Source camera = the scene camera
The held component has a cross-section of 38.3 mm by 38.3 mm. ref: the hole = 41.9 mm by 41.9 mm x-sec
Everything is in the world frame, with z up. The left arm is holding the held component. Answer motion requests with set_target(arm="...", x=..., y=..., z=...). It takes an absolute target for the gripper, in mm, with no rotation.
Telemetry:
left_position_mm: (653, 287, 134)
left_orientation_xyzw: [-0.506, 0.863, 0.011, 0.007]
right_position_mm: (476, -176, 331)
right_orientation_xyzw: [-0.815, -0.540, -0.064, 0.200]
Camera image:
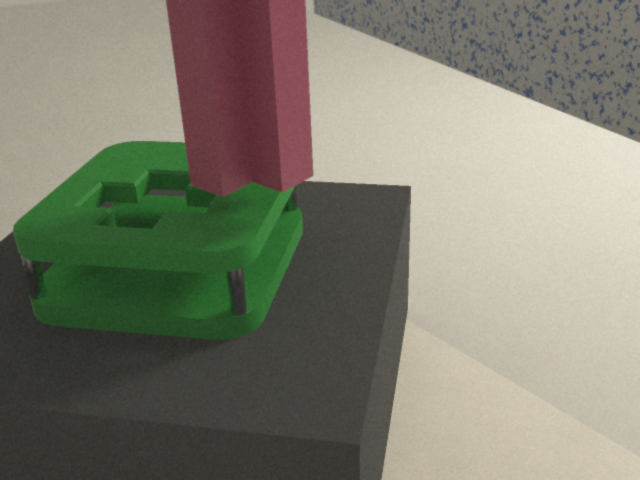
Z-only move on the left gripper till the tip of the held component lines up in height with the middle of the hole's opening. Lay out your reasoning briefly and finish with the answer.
Now at (653, 287, 134)
Move by (0, 0, -11)
x: 653 + 0 = 653
y: 287 + 0 = 287
z: 134 - 11 = 123
Answer: set_target(arm="left", x=653, y=287, z=123)
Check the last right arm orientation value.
[-0.815, -0.540, -0.064, 0.200]
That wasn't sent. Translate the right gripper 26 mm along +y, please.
set_target(arm="right", x=476, y=-150, z=331)
